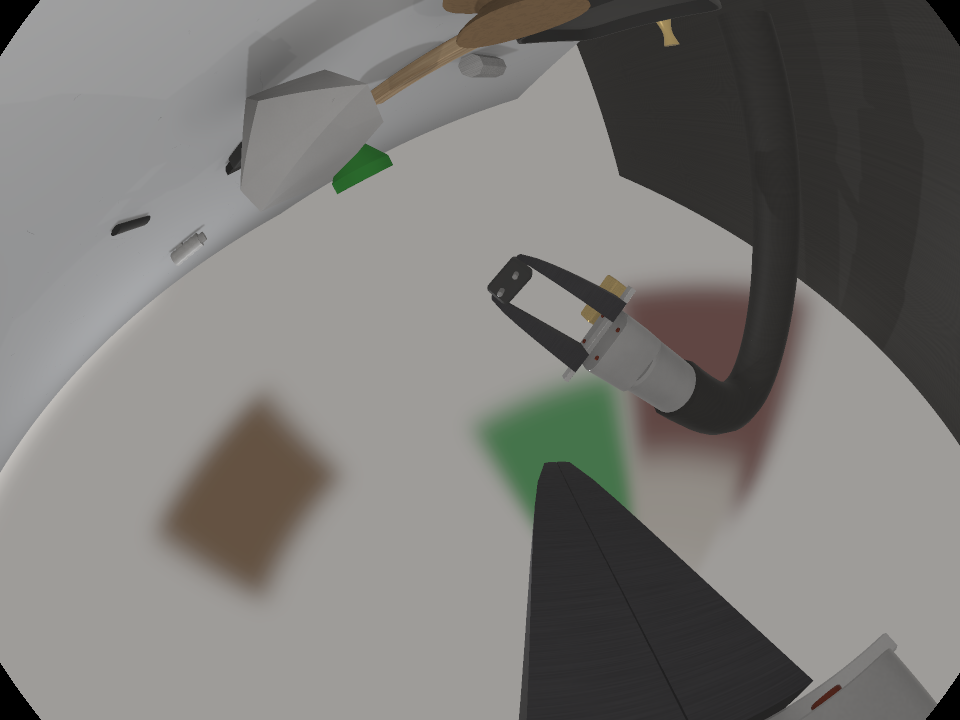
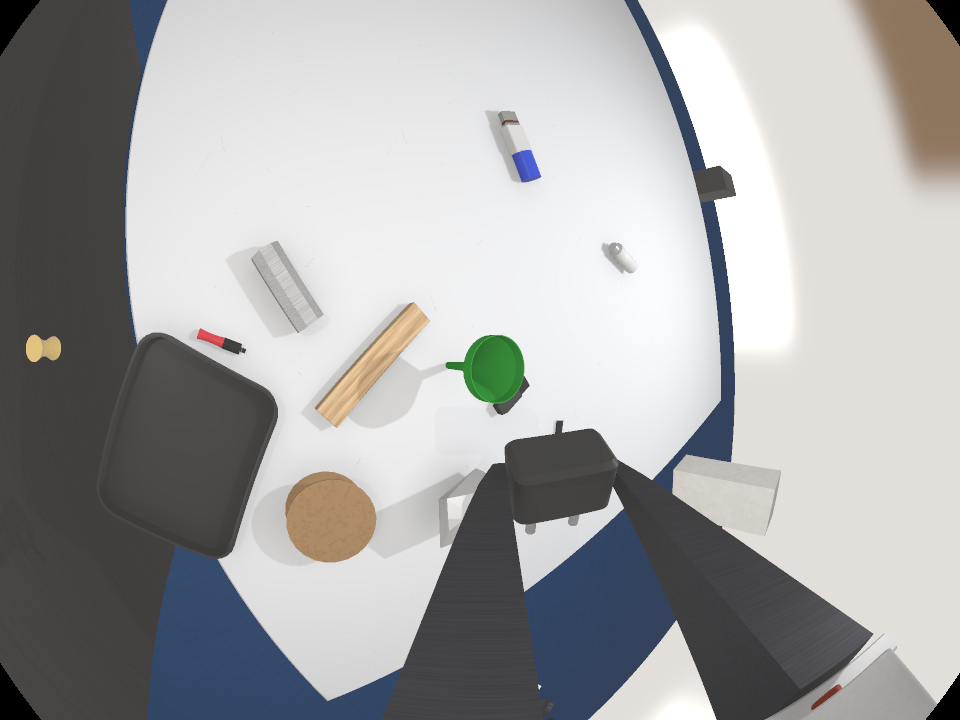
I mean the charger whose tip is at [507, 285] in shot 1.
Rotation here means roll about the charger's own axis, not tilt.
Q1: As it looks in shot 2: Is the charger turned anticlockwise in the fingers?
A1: Yes
